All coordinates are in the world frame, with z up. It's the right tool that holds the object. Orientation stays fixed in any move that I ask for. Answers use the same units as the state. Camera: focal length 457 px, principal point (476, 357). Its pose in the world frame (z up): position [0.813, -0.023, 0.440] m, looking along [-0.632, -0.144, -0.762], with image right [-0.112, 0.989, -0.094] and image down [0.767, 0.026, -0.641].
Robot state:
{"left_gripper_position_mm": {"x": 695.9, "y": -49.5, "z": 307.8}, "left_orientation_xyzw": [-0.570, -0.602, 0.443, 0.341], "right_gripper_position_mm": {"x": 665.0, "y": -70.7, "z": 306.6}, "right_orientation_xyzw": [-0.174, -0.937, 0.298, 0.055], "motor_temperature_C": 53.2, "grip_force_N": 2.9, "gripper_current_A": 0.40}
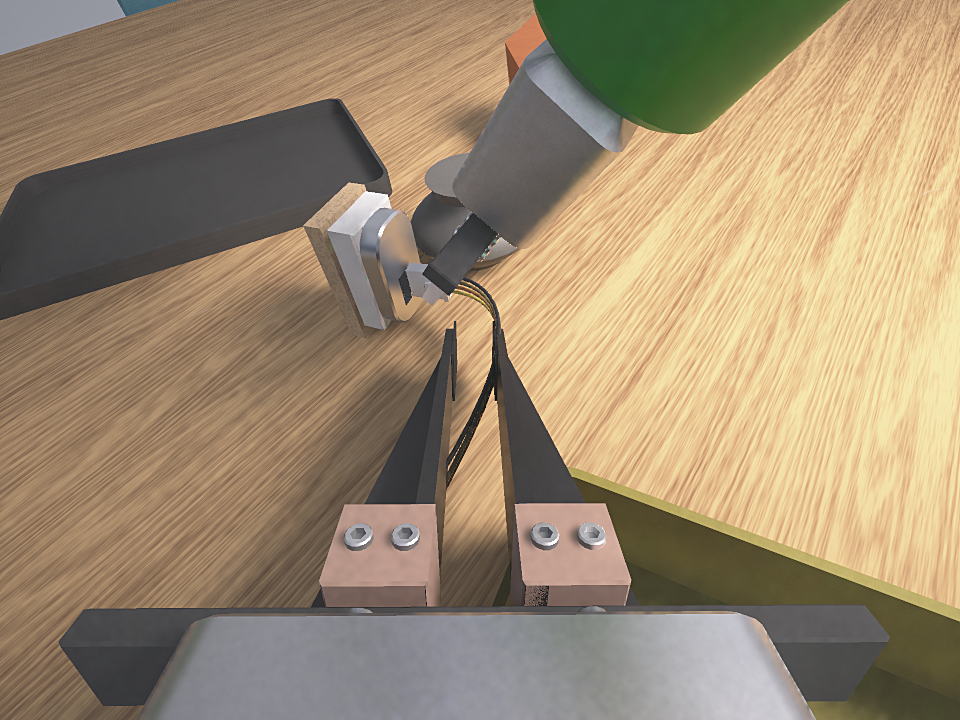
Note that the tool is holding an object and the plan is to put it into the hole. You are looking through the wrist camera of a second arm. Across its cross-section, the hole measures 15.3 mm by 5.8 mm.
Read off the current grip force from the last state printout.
2.9 N
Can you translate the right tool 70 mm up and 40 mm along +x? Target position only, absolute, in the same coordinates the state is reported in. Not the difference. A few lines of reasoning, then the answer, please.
Now at {"x": 665.0, "y": -70.7, "z": 306.6}
Move by {"x": 40.0, "y": 0.0, "z": 70.0}
x: 665.0 + 40.0 = 705.0
y: -70.7 + 0.0 = -70.7
z: 306.6 + 70.0 = 376.6
Answer: {"x": 705.0, "y": -70.7, "z": 376.6}
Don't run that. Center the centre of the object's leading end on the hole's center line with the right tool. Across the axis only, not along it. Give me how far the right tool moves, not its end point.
{"x": 4.4, "y": -1.3, "z": -1.4}
